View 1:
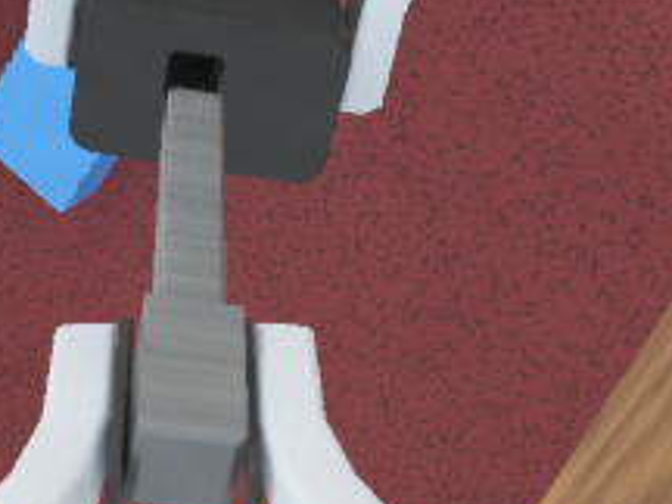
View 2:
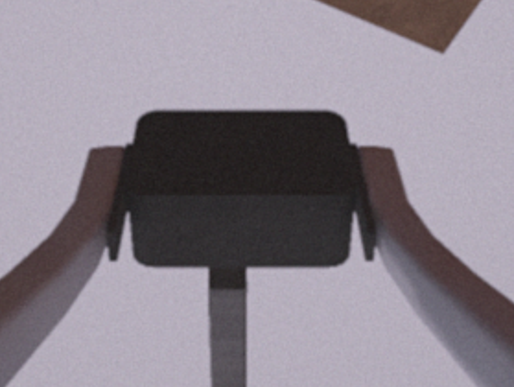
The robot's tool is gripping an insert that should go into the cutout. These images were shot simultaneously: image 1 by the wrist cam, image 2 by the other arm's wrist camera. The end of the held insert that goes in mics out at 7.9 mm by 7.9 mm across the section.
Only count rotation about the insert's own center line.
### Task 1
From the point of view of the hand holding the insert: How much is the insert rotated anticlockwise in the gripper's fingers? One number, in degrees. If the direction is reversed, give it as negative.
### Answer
-9
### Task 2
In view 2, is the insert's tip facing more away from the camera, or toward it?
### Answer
Toward
